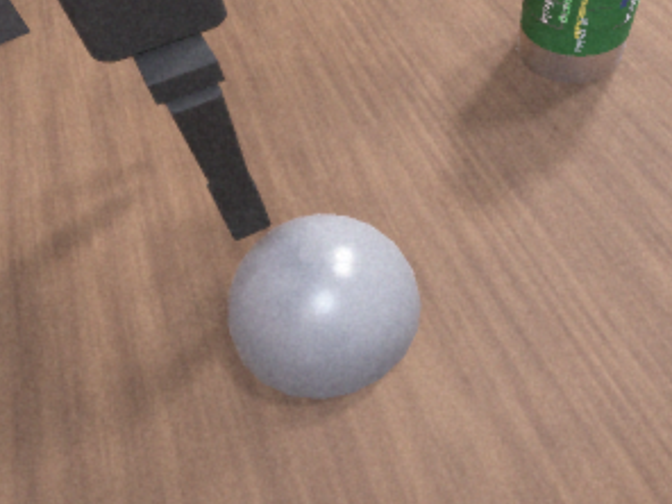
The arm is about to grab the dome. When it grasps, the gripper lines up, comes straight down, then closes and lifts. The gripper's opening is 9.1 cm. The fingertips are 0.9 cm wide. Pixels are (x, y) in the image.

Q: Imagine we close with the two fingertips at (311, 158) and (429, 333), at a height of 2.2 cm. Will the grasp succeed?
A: No.
